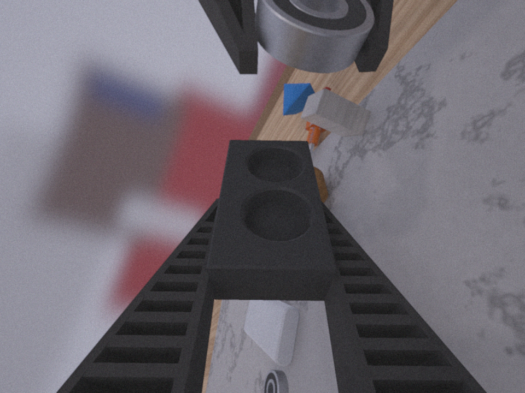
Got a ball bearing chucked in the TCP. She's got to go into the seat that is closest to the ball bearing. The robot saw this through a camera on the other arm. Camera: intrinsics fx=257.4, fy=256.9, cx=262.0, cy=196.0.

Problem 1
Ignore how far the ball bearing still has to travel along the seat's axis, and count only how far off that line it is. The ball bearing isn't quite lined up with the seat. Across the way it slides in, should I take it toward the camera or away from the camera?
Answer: toward
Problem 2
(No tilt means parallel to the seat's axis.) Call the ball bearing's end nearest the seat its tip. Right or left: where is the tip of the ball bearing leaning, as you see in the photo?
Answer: left
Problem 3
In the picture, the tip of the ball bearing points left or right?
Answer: left
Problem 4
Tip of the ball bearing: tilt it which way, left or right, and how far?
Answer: 11° to the right
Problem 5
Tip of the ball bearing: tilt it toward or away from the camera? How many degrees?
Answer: Toward, 16°
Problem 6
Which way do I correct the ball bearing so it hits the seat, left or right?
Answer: left
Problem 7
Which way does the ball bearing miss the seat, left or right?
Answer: right
